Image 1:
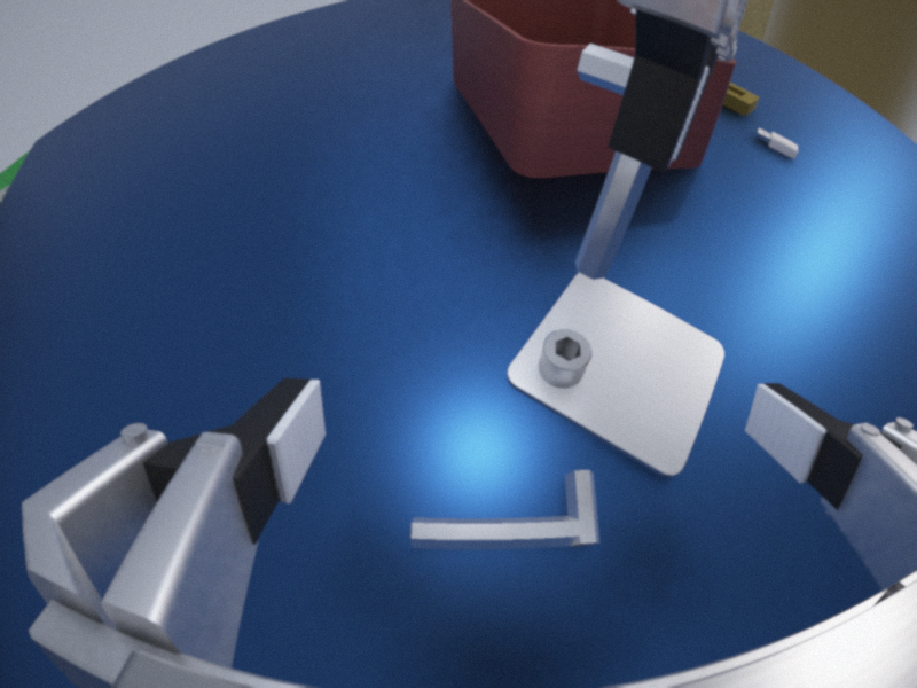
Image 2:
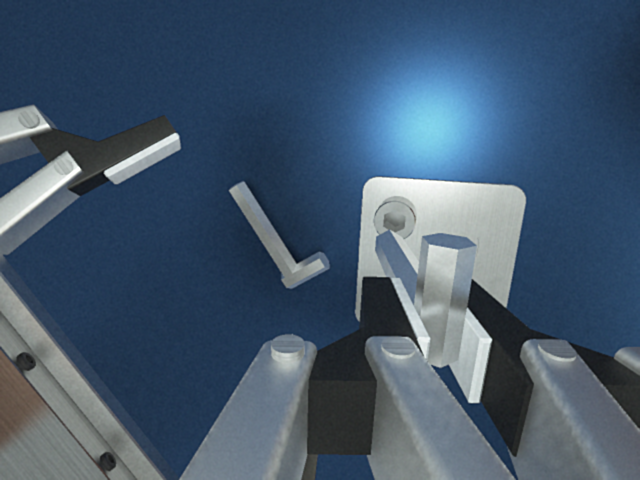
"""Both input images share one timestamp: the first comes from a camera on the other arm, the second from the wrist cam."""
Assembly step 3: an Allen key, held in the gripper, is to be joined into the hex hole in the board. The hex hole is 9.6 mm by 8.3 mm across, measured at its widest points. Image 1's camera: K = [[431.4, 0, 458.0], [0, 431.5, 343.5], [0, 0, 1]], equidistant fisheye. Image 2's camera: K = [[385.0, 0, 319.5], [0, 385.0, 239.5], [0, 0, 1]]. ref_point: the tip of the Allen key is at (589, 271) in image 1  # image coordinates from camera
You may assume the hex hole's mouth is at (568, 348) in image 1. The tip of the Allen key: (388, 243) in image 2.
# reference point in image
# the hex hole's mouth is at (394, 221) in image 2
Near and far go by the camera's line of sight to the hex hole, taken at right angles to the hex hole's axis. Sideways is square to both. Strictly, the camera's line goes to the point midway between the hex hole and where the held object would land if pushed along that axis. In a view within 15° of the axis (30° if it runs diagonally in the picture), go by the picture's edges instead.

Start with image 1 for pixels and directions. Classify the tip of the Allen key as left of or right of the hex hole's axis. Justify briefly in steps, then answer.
Tip at (589, 271), hex hole at (568, 348)
Gap along the axis ≈ 34.5 mm
Pushed straight in, it lands at (566, 344)
Its miss has a component of 3.0 px left
Scale that way ≈ 3.07 px/mm
Offset = 3.0 / 3.07 = 1.0 mm
Answer: left
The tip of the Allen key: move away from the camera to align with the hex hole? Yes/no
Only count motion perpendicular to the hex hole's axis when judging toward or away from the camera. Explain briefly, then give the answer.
Image 1: tip at (589, 271), hex hole at (568, 348)
Image 2: tip at (388, 243), hex hole at (394, 221)
Let g be the gap along the axis, d the offset away from image 1's camera, and s the offset to the right in image 1
s ≈ -1.0 mm
In image 1 it looks 20.9 mm out along the axis: 0.58 g + 0.82 d = 20.9
In image 2 it looks 0.6 mm across the axis (right is positive): 0.89 d + 0.46 s = 0.6
Solving: g = 34.4 mm, d = 1.2 mm
Answer: no
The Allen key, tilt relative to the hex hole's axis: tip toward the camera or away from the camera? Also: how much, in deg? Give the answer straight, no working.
15° toward
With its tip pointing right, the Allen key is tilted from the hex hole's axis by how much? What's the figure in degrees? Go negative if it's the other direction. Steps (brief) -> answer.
Tip at (589, 271)
30 mm back along its center line: (630, 167)
If it were straight, that would be at (616, 176)
The difference has a component of 11.7 px right
At about 4.5 px/mm, that's 11.7 / 4.5 = 2.6 mm
Its tail end leans asin(2.6 / 30) = 5° that way, so its tip points left
Answer: -5
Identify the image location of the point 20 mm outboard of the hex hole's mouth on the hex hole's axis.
(581, 310)
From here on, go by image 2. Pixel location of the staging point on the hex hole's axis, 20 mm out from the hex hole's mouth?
(389, 234)
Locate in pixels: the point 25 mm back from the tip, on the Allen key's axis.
(406, 276)
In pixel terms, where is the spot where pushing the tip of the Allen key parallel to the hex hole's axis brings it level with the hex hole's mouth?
(396, 218)
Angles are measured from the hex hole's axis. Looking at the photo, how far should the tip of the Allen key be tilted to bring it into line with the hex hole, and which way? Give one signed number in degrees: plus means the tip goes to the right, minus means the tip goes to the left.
16°
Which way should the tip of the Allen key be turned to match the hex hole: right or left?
Right
